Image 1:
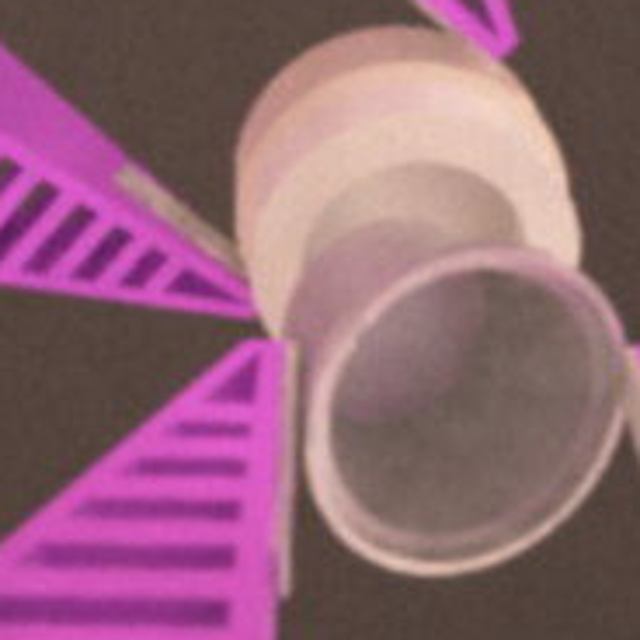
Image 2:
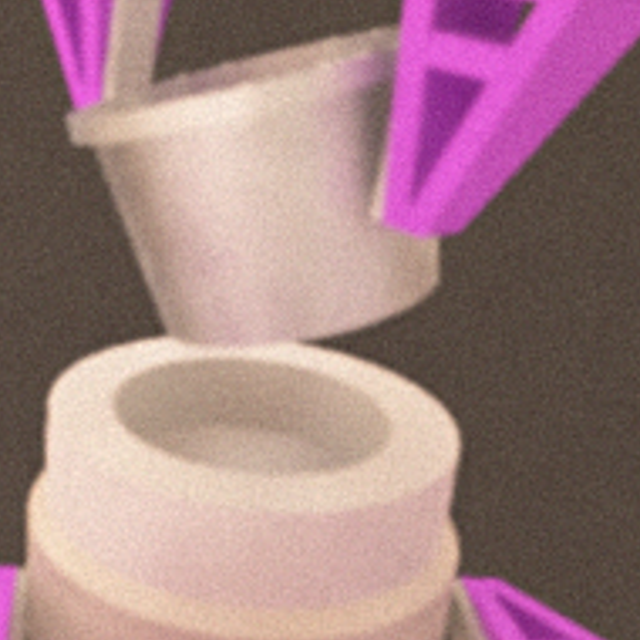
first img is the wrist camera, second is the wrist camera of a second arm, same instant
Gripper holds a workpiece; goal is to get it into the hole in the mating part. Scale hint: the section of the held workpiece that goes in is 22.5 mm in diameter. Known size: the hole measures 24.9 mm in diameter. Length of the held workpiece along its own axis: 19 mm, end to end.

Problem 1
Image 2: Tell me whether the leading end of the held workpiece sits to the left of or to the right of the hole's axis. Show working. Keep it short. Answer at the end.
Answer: Leading end at (299, 300), hole at (250, 409)
Gap along the axis ≈ 11.7 mm
Pushed straight in, it lands at (284, 427)
Its miss has a component of 36.1 px right
Scale that way ≈ 11.49 px/mm
Offset = 36.1 / 11.49 = 3.1 mm
=> right
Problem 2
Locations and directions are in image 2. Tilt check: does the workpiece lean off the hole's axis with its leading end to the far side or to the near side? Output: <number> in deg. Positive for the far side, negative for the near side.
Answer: -3
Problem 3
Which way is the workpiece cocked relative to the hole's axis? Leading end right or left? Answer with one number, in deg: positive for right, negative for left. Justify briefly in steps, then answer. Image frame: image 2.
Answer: Leading end at (299, 300)
10 mm back along its center line: (274, 183)
If it were straight, that would be at (313, 182)
The difference has a component of 37.7 px left
At about 12.61 px/mm, that's 37.7 / 12.61 = 3.0 mm
Its back end leans asin(3.0 / 10) = 17° that way, so its leading end points right
=> 17
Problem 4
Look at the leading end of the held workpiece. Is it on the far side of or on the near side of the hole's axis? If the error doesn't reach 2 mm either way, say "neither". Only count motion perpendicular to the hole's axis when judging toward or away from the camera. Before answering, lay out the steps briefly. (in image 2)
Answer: Image 2: leading end at (299, 300), hole at (250, 409)
Image 1: leading end at (389, 324), hole at (415, 264)
Let g be the gap along the axis, d the offset away from image 2's camera, and s the offset to the right in image 2
s ≈ 3.1 mm
In image 2 it looks 9.5 mm out along the axis: 0.91 g + 0.41 d - 0.01 s = 9.5
In image 1 it looks 5.1 mm out along the axis: 0.53 g + 0.77 d + 0.35 s = 5.1
Solving: g = 11.8 mm, d = -2.9 mm
=> near side
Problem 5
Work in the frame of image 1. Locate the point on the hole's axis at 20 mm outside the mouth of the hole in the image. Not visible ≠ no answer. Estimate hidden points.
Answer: (445, 375)
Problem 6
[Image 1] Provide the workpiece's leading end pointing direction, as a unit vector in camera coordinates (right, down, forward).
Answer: [-0.33, -0.24, 0.91]
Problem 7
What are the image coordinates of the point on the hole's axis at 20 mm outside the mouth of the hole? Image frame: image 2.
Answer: (272, 191)
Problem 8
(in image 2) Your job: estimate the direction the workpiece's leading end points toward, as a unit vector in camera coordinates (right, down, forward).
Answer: [0.24, 0.94, 0.26]
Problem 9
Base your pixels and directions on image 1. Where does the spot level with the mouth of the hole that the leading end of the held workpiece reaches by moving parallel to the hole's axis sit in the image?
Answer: (376, 263)
